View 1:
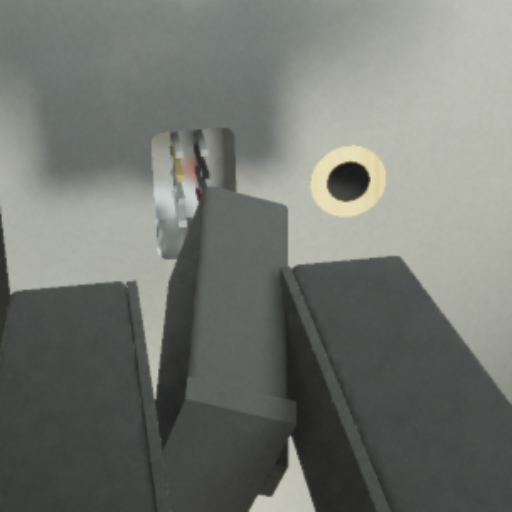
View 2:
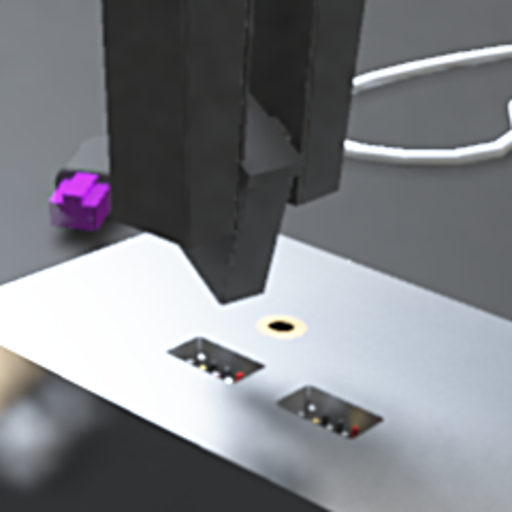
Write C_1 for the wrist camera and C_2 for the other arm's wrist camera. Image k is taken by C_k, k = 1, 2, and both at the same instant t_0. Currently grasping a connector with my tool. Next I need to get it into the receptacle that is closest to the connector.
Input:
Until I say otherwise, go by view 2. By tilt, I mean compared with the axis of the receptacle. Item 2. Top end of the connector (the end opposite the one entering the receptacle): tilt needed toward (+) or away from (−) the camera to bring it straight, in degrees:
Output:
-20°

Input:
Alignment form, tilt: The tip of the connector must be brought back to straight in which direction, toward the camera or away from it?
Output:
The tip must be brought back 20° toward the camera.

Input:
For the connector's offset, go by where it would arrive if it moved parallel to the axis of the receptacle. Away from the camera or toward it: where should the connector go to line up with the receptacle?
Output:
Toward it

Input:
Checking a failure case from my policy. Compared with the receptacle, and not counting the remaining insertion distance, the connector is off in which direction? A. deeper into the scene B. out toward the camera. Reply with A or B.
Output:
A

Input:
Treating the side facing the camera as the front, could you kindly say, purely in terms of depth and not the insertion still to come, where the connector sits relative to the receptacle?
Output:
Behind it

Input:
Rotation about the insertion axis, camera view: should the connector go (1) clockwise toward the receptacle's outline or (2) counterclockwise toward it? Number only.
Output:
2

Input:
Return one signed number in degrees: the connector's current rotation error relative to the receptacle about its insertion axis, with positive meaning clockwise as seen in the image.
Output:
18

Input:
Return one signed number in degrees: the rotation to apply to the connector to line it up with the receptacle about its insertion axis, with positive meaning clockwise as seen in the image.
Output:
-18

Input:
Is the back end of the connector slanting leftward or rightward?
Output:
It slants rightward.

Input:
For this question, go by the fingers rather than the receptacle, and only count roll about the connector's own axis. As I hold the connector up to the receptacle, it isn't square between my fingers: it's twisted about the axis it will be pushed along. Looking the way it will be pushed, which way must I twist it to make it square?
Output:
Counterclockwise

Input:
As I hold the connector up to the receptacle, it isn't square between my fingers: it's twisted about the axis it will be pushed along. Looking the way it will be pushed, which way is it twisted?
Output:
Clockwise
